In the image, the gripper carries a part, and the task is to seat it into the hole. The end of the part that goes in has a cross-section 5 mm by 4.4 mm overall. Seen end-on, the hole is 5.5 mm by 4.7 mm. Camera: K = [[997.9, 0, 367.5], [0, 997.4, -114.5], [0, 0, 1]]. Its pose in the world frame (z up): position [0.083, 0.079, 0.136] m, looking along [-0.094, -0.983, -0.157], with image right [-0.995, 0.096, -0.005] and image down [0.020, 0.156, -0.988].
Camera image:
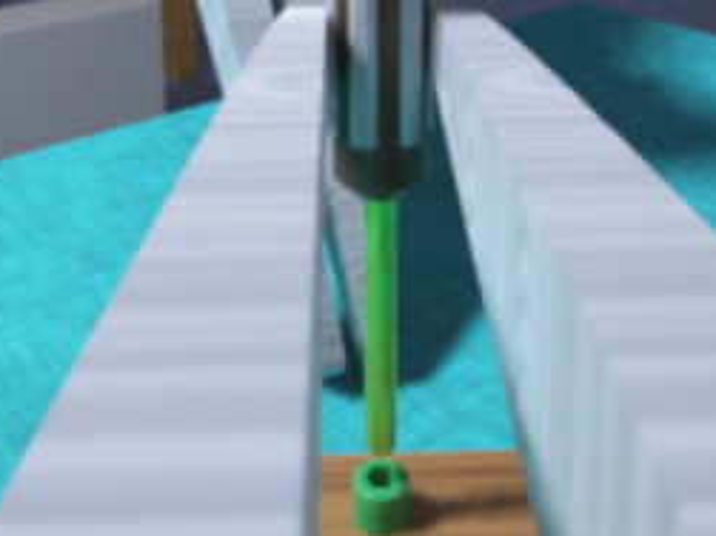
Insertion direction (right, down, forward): [0.01, 0.99, 0.16]
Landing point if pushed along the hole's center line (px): [381, 477]
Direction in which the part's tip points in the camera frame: [0.01, 0.99, 0.16]

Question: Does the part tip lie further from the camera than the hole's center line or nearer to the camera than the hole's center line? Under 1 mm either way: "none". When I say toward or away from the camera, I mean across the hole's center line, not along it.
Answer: none
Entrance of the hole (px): [381, 477]

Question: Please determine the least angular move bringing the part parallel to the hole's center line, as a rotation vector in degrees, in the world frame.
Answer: [0, 0, 0]

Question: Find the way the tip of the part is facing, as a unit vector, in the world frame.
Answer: [0.00, 0.00, -1.00]
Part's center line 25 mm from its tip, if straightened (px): [380, 306]
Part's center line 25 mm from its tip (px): [380, 306]

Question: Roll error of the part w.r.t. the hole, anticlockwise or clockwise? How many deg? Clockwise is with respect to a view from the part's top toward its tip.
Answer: Hard to tell from this view: probably between 9° clockwise and 20° anticlockwise. A closer look or another angle would help.
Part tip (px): [381, 448]
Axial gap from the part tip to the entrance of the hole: 0.0053 m
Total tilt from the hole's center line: 0°
